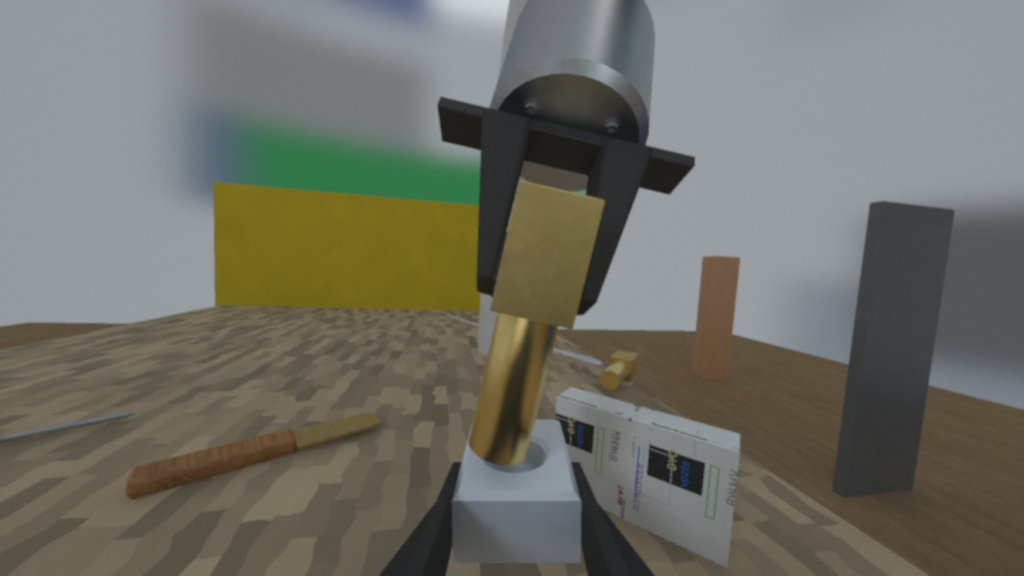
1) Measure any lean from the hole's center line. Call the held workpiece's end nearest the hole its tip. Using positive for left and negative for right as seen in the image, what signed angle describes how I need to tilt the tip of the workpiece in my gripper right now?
-13°

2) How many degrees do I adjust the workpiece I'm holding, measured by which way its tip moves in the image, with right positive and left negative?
13°

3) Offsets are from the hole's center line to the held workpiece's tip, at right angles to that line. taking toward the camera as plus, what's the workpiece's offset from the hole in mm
+10 mm

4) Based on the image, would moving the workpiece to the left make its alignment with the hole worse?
Yes

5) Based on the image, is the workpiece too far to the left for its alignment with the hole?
Yes
